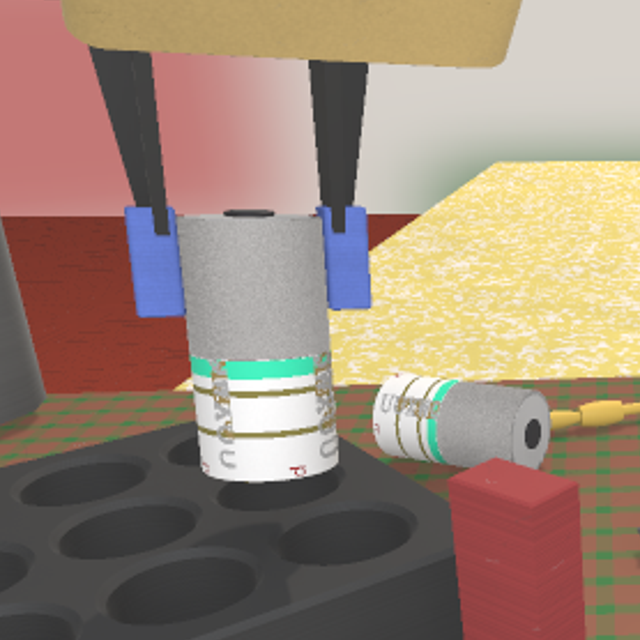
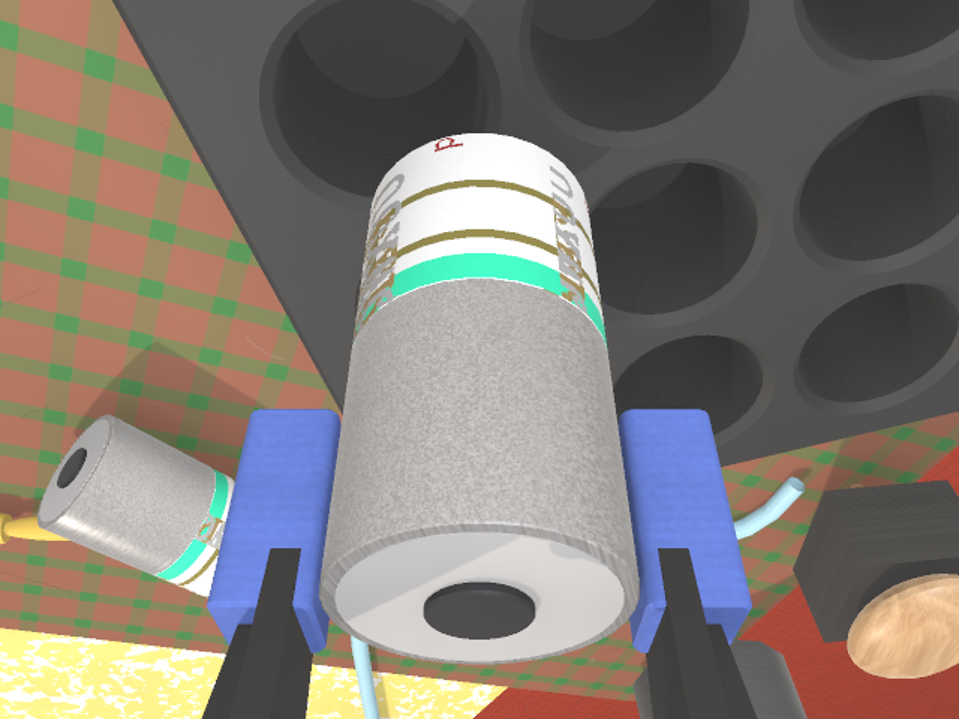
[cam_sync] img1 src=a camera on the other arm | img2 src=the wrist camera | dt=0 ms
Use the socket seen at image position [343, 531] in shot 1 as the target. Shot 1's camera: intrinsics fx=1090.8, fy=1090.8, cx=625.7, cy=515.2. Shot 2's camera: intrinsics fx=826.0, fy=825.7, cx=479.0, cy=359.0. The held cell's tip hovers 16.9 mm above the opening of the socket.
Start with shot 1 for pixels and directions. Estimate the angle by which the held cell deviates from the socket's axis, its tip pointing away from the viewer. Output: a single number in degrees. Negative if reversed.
-7
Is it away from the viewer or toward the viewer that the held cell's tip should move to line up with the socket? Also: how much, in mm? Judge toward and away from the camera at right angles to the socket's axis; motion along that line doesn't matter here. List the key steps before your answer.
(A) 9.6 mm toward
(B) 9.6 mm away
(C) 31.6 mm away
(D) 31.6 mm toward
Shot 1: tip at (271,465), socket at (343,531)
Shot 2: tip at (479,225), socket at (382,110)
Let g be the gap along the axis, d the offset away from shot 1's camera, and s the offset to the right in shot 1
s ≈ -14.9 mm
In shot 1 it looks 19.1 mm out along the axis: 0.91 g + 0.42 d + 0.01 s = 19.1
In shot 2 it looks 16.3 mm out along the axis: 0.43 g + 0.9 d - 0.03 s = 16.3
Solving: g = 16.7 mm, d = 9.6 mm
Answer: A
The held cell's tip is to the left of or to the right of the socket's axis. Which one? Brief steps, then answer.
Tip at (271,465), socket at (343,531)
Gap along the axis ≈ 16.9 mm
Pushed straight in, it lands at (282,525)
Its miss has a component of 59.7 px to the left
Scale that way ≈ 4.02 px/mm
Offset = 59.7 / 4.02 = 14.9 mm
Answer: left
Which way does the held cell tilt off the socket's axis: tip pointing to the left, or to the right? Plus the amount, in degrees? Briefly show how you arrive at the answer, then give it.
Tip at (271,465)
50 mm back along its center line: (253,263)
If it were straight, that would be at (236,268)
The difference has a component of 17.0 px to the right
At about 4.42 px/mm, that's 17.0 / 4.42 = 3.8 mm
Its rear end leans asin(3.8 / 50) = 4° that way, so its tip points to the left
Answer: left, 4°
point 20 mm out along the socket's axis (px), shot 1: (333,459)
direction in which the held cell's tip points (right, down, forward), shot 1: [-0.01, 0.95, 0.30]
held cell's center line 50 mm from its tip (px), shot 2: (479,512)
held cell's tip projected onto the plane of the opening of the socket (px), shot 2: (470,169)
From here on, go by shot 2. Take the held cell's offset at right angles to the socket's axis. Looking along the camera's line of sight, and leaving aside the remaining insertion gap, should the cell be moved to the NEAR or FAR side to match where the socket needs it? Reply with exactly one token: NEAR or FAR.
NEAR
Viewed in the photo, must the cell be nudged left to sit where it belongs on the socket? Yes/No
Yes
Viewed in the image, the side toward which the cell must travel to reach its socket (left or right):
Left
